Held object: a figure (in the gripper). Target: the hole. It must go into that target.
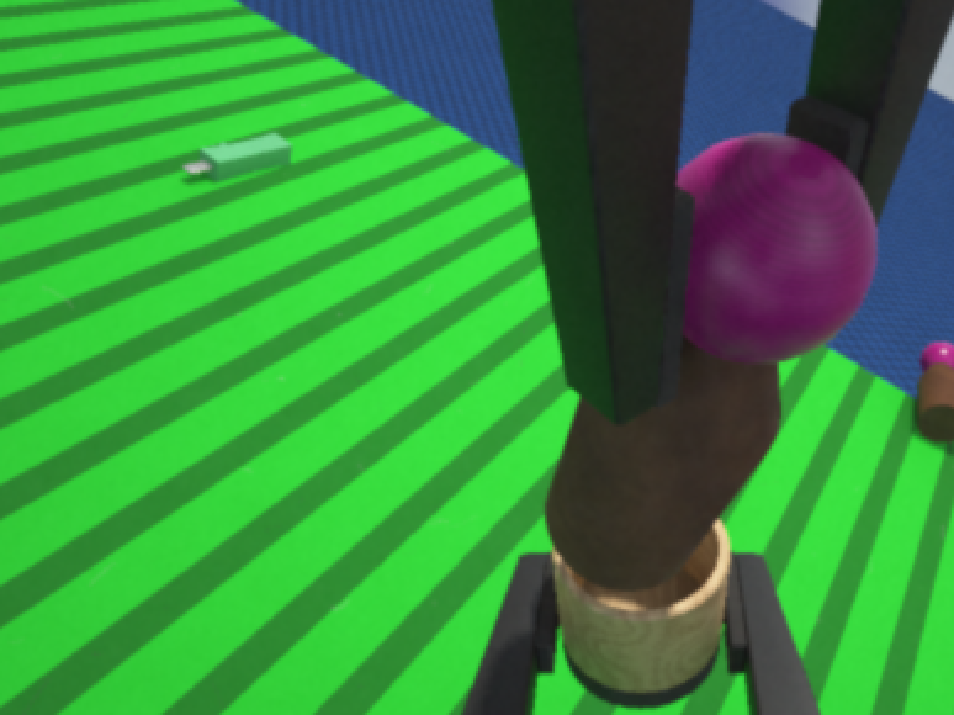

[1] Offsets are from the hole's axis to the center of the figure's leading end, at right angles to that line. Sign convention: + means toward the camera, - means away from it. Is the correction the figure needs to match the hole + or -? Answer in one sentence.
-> The correction is -.
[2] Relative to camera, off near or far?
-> Near
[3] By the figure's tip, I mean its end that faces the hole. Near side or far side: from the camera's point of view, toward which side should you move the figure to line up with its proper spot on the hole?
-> Far side
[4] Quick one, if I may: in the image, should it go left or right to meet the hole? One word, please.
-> right
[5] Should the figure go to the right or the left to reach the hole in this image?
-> The right
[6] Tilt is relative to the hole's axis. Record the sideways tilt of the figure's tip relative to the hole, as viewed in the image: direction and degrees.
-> Left, 14°
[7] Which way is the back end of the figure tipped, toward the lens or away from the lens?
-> Toward the lens
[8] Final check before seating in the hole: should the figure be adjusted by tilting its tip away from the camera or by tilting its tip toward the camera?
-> It should be adjusted by tilting its tip 16° toward the camera.
